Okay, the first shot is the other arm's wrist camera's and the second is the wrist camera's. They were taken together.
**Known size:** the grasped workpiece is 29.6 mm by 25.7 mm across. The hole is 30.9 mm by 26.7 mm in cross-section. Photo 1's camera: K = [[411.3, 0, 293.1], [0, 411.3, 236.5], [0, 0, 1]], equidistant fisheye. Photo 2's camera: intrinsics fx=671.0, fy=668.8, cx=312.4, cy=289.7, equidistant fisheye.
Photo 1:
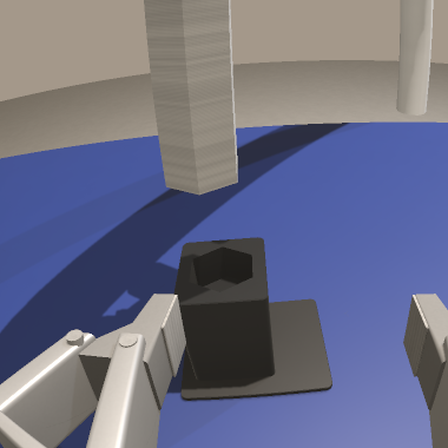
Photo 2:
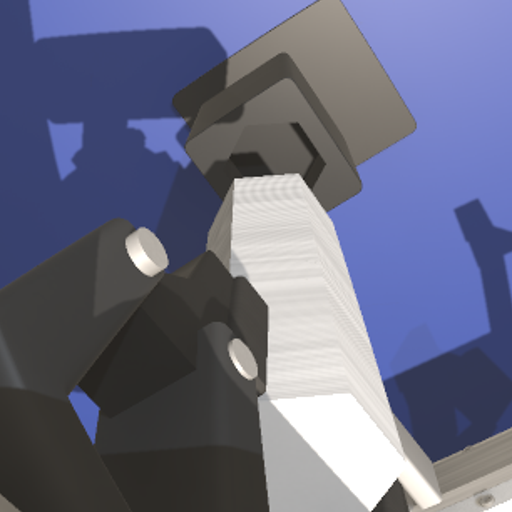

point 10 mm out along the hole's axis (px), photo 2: [274, 177]
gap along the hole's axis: 44.1 mm
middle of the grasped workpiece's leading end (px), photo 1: [203, 175]
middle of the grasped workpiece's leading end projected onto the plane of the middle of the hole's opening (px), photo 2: [270, 169]
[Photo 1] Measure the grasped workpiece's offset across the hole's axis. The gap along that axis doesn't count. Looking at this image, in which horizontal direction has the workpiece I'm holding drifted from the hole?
To the left.
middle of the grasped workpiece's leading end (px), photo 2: [270, 227]
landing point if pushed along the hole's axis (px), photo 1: [217, 268]
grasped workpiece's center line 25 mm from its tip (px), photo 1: [196, 110]
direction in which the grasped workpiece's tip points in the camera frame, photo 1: [-0.01, 0.82, 0.58]
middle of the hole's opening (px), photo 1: [221, 267]
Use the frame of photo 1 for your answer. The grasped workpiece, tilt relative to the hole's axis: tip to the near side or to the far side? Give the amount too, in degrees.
1° to the far side
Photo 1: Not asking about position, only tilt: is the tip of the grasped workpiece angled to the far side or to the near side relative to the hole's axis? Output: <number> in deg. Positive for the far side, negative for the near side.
+1
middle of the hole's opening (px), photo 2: [274, 167]
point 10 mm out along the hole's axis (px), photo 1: [218, 249]
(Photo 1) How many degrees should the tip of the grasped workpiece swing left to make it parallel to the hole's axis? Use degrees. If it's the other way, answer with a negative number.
-2
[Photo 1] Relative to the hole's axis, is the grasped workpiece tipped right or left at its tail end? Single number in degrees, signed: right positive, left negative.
+2
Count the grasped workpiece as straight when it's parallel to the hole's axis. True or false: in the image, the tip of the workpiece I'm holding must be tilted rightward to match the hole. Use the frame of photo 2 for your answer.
True
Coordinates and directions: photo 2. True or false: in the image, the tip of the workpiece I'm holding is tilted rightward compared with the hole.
False
